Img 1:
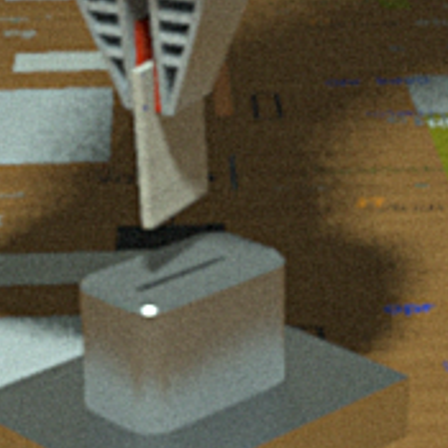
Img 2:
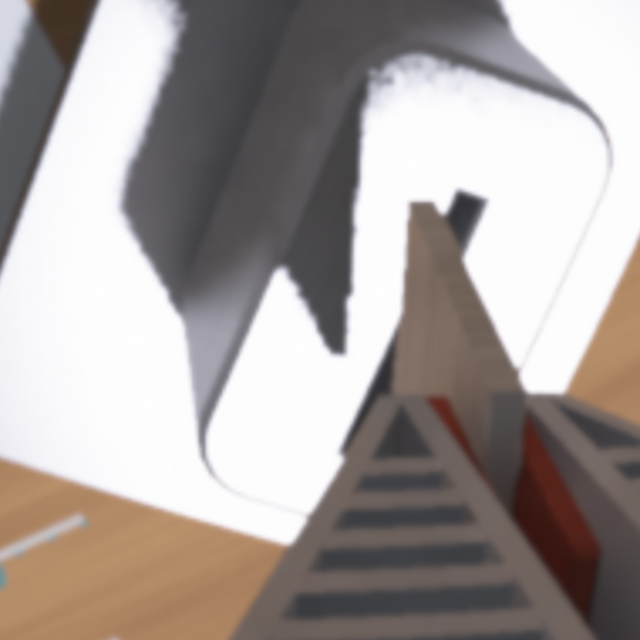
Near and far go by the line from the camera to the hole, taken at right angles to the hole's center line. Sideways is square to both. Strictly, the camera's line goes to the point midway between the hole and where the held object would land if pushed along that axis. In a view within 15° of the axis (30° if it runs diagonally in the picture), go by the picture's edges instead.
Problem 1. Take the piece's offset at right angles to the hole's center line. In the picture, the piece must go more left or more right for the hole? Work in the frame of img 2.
More right
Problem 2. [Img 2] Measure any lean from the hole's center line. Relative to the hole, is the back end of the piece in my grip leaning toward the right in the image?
No
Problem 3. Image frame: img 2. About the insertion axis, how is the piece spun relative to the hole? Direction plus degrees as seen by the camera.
CCW 19.4°
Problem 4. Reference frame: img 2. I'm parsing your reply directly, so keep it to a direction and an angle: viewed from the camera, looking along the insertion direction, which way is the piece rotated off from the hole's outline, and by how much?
counterclockwise 19.4°
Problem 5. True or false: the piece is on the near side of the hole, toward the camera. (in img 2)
True
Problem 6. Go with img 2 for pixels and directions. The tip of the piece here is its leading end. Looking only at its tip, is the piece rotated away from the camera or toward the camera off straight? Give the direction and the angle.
Away from the camera, 2.1°
